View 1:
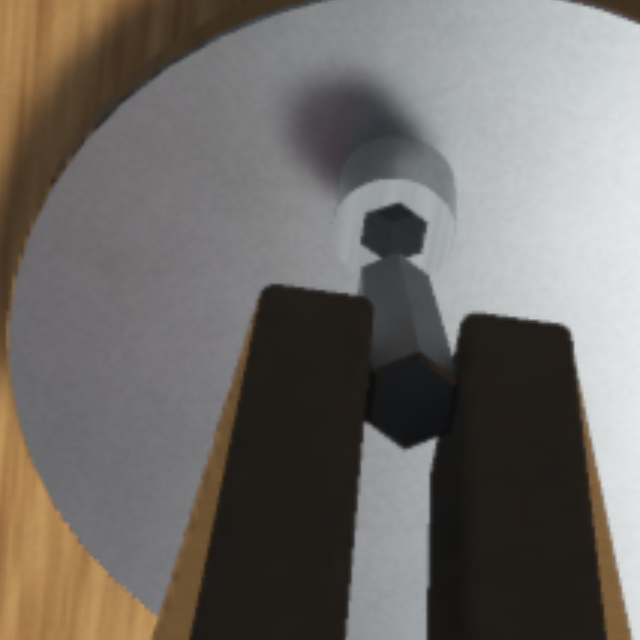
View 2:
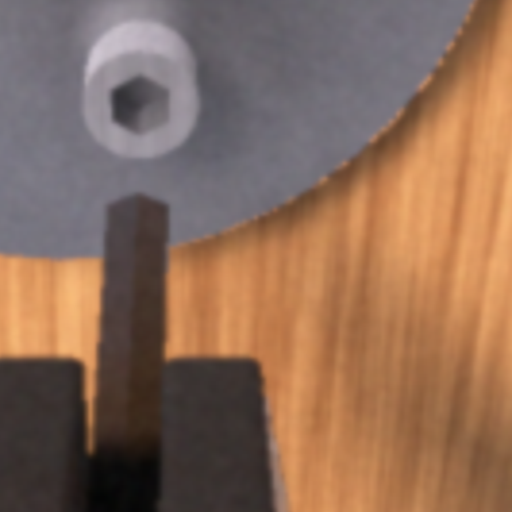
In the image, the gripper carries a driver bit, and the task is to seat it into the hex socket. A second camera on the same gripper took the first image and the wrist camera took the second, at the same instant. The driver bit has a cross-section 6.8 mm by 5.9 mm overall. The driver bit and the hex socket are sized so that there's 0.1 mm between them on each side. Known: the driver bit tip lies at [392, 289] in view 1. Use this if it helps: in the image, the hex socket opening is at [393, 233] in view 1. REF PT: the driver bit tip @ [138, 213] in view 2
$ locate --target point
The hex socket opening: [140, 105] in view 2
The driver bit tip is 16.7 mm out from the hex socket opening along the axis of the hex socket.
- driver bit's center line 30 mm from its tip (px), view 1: [408, 381]
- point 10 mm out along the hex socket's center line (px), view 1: [390, 287]
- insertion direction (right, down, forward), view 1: [0.00, -0.47, 0.88]
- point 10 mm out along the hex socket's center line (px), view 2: [138, 144]
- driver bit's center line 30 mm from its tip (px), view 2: [125, 488]
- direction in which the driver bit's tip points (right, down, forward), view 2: [0.02, -0.75, 0.66]
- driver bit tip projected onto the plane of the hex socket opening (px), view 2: [142, 142]
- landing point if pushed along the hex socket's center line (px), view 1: [398, 196]
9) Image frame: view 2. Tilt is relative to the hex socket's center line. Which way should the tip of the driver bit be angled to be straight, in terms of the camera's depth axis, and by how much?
Away from the camera, 21°
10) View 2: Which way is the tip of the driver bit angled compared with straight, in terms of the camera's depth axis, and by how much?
Toward the camera, 21°
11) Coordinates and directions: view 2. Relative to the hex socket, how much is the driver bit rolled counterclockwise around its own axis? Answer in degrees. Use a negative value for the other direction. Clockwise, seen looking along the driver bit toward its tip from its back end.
1
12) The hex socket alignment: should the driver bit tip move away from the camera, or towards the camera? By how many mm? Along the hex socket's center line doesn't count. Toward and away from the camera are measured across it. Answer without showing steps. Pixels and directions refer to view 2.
towards, 4.1 mm
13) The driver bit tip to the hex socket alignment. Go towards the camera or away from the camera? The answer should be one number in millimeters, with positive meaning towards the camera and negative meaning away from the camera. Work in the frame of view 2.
4.1
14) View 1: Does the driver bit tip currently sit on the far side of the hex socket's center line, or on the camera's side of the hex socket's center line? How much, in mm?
camera's side, 4.1 mm
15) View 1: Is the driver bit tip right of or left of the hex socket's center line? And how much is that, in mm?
right, 0.2 mm
